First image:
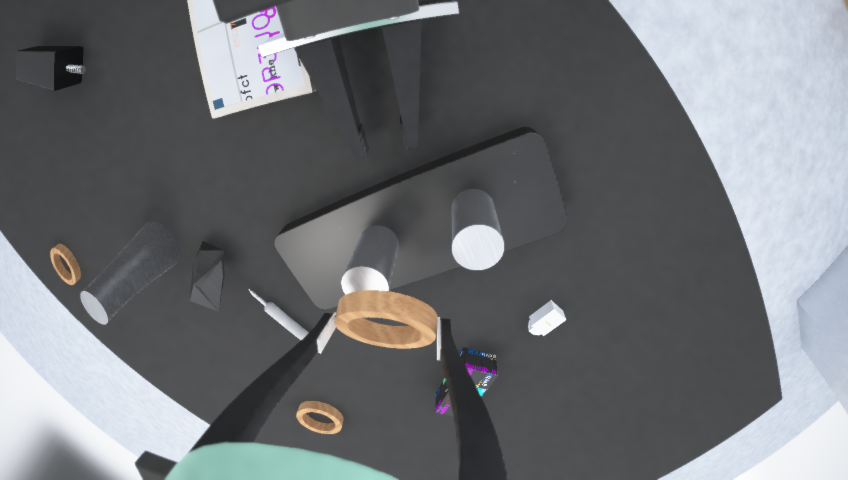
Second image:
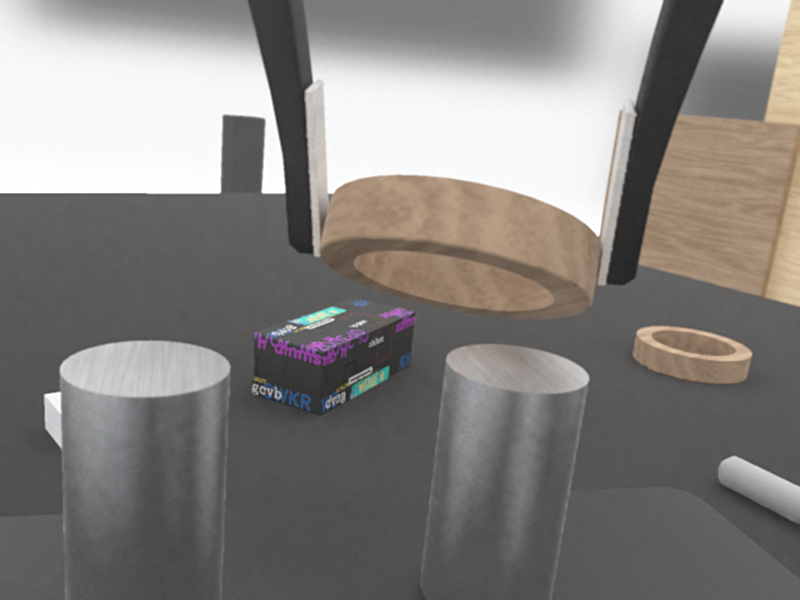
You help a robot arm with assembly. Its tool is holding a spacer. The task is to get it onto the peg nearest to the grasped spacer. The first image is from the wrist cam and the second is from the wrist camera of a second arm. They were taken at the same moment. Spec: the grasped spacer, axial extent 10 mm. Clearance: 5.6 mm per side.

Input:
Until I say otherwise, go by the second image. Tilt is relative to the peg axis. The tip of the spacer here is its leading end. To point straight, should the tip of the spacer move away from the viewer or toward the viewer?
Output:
away
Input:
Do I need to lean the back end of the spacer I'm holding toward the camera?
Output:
Yes.
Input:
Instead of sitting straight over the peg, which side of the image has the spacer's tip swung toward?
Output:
Left
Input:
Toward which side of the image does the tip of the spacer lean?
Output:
Left
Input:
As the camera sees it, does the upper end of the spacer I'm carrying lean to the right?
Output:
Yes
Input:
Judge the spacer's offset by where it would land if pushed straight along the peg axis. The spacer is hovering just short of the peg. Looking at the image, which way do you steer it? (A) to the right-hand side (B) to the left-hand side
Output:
A
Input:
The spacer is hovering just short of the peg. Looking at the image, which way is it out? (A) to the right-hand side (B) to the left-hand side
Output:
B
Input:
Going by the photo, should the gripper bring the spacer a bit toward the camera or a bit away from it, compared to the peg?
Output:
A bit toward the camera, 6 mm.
